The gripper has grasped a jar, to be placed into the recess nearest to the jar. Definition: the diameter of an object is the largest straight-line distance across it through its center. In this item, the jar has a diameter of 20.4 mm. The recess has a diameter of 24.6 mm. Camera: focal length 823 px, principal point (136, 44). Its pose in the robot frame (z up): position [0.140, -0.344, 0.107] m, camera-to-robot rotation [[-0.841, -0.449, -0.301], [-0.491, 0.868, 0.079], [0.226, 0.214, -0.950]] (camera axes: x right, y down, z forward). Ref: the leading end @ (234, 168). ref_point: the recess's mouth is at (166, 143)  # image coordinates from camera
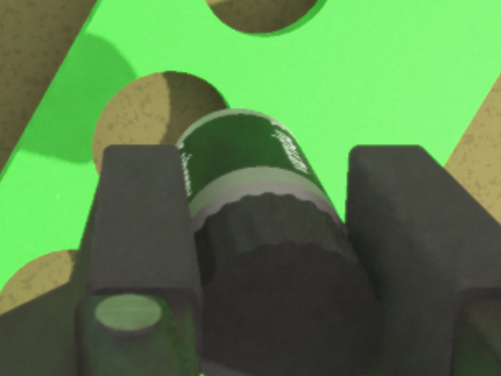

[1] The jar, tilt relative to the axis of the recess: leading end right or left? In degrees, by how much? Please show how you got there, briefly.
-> Leading end at (234, 168)
30 mm back along its center line: (265, 263)
If it were straight, that would be at (322, 260)
The difference has a component of 54.6 px left
At about 8.05 px/mm, that's 54.6 / 8.05 = 6.8 mm
Its tail end leans asin(6.8 / 30) = 13° that way, so its leading end points right
Final answer: 13° right

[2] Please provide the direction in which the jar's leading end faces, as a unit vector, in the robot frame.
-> [-0.20, -0.11, -0.97]

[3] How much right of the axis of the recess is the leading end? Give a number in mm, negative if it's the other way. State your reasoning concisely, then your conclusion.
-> Leading end at (234, 168), recess at (166, 143)
Gap along the axis ≈ 12.3 mm
Pushed straight in, it lands at (209, 142)
Its miss has a component of 43.6 px right
Scale that way ≈ 5.85 px/mm
Offset = 43.6 / 5.85 = 7.5 mm
Final answer: +7.5

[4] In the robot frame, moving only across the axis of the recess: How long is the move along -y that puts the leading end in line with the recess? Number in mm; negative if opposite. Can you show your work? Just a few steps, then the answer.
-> Move right ≈ -7.5 mm, along [-0.86, -0.50, 0.00]
Move down in the image ≈ -0.4 mm, along [-0.50, 0.86, 0.00]
y: -7.5 × -0.5 + -0.4 × 0.86 = 3.4 mm
Final answer: -3.4

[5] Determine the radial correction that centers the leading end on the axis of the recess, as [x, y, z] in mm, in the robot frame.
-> [6.6, 3.5, 0.0]

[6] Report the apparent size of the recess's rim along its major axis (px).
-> 150

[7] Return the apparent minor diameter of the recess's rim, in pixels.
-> 136

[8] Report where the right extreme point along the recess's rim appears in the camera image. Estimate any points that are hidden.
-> (237, 137)

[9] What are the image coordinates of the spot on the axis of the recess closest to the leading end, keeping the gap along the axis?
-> (187, 170)

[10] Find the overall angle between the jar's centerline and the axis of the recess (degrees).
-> 13
